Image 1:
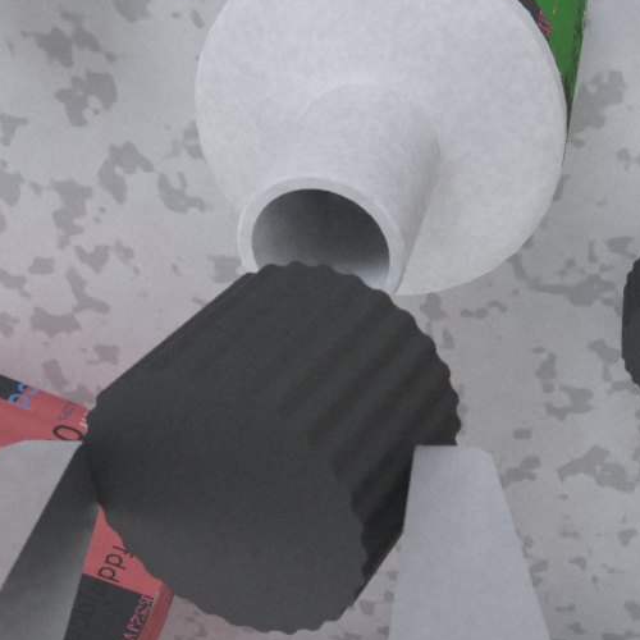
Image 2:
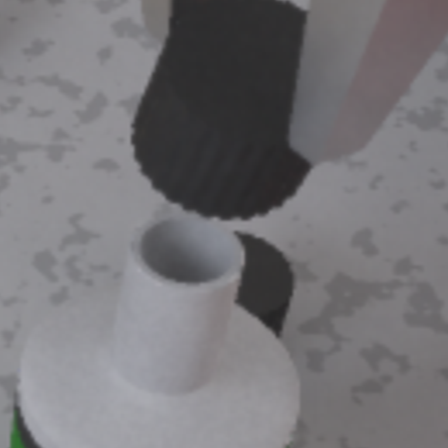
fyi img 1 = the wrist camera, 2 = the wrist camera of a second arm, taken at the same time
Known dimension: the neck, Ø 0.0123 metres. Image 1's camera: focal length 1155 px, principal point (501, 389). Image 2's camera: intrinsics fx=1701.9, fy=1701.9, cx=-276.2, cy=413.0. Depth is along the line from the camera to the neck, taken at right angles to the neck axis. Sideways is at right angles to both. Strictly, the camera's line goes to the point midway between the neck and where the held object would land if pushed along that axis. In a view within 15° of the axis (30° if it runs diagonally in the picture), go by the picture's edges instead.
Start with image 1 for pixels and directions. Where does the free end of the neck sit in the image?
(320, 252)
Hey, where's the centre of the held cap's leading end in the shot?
(331, 389)
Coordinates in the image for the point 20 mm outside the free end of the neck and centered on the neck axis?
(238, 421)
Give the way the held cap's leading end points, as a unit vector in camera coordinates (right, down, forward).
[0.36, -0.52, 0.78]
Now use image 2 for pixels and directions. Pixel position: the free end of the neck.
(186, 250)
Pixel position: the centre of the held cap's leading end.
(219, 145)
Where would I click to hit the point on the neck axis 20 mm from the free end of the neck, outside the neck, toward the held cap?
(218, 105)
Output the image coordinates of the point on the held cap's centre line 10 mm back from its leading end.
(248, 87)
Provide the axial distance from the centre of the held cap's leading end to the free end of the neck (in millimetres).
11
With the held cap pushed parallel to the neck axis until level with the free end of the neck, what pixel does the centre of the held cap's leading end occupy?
(201, 221)
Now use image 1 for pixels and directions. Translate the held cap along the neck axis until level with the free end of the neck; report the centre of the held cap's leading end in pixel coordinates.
(364, 303)
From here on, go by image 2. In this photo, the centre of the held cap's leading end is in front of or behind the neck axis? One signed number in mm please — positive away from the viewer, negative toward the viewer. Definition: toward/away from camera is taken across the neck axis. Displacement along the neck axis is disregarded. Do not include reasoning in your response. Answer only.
5
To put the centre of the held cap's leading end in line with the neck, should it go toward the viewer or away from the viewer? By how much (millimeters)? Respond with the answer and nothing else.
5 mm toward
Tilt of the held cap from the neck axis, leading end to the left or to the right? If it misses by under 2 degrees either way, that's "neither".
Left
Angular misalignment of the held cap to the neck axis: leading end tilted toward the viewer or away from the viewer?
Away
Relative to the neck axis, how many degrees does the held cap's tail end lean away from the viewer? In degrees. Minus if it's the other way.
-12
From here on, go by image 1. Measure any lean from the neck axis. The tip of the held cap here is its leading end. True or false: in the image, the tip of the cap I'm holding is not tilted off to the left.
True
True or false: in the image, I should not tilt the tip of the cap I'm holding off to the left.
False
